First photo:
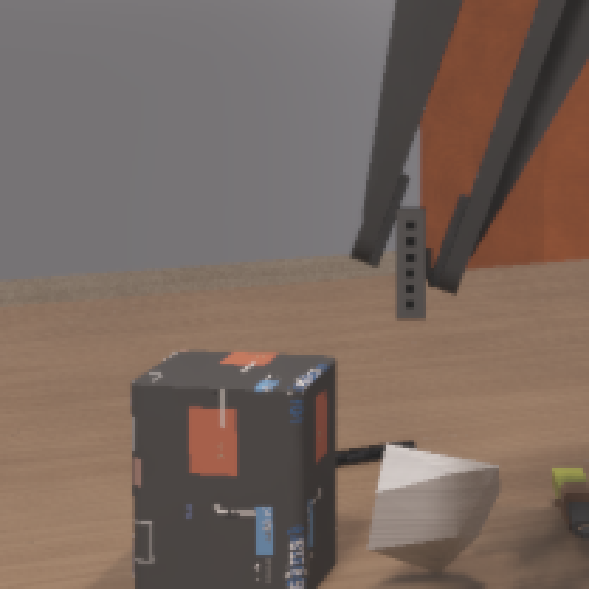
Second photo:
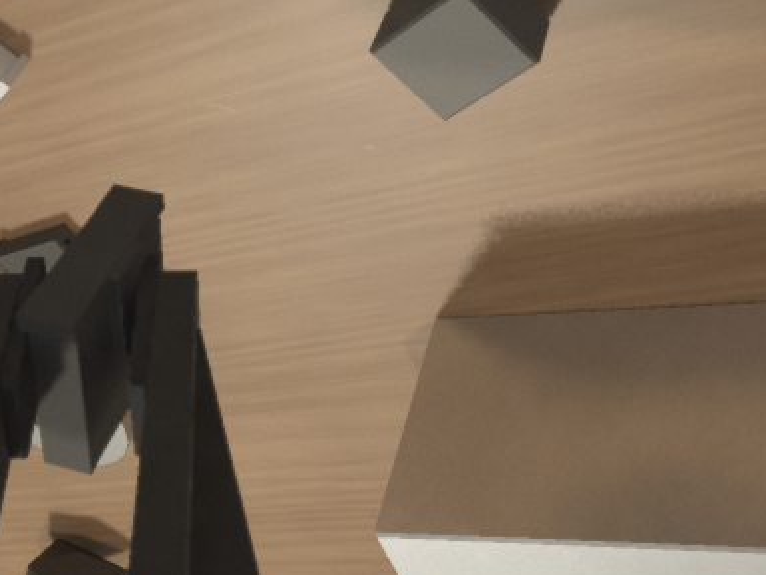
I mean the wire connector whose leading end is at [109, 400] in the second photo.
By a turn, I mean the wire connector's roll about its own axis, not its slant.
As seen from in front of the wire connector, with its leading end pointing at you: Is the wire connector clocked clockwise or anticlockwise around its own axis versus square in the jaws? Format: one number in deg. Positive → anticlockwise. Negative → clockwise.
+20
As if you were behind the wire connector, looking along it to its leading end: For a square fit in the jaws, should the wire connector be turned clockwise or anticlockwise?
Anticlockwise
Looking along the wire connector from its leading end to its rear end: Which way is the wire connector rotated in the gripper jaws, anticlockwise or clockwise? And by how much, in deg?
Anticlockwise, 20 deg
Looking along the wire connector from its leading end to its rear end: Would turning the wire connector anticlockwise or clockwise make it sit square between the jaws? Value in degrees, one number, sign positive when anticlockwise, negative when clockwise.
-20
